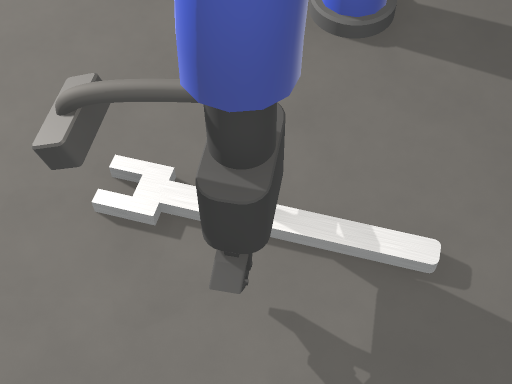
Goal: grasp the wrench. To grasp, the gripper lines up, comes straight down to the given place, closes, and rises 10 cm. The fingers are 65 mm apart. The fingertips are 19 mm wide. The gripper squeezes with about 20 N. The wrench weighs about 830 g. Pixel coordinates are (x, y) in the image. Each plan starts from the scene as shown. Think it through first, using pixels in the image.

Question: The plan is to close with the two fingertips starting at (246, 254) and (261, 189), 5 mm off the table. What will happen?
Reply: Way in: clear.
The fingers overlap it by 9 mm from their tips.
Width at the pads: 25 mm
Once gripped, the pads press on it about 5° from head-on.
Weight: about 830 g
Center of mass: (249, 215), 5 mm horizontally from the middle of where it's gripped
The pads can hold that.
Answer: It's held firmly, and lifts cleanly.

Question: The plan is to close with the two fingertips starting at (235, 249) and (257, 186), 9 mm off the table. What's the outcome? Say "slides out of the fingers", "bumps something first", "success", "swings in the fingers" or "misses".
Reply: Way in: clear.
The fingers overlap it by 5 mm from their tips.
Width at the pads: 23 mm
Once gripped, the pads press on it head-on.
Weight: about 830 g
Center of mass: (249, 215), 2 mm horizontally from the middle of where it's gripped
The pads can hold that.
Answer: success

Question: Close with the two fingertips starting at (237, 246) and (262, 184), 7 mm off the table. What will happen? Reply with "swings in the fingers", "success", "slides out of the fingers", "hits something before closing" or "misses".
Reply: Way in: clear.
The fingers overlap it by 7 mm from their tips.
Width at the pads: 24 mm
Once gripped, the pads press on it head-on.
Weight: about 830 g
Center of mass: (249, 215), 0 mm horizontally from the middle of where it's gripped
The pads can hold that.
Answer: success

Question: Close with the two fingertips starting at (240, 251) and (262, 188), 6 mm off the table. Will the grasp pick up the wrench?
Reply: Way in: clear.
The fingers overlap it by 8 mm from their tips.
Width at the pads: 23 mm
Once gripped, the pads press on it head-on.
Weight: about 830 g
Center of mass: (249, 215), 3 mm horizontally from the middle of where it's gripped
The pads can hold that.
Answer: Yes.

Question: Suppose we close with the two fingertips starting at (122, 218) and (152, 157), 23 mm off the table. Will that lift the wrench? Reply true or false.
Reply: Way in: clear.
Between the pads: nothing. They close 10 mm short of it.
Answer: false

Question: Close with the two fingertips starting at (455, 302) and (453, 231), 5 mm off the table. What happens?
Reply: Way in: clear.
Between the pads: nothing. They close 3 mm to the side of it.
Answer: The fingers miss it, and close on air.
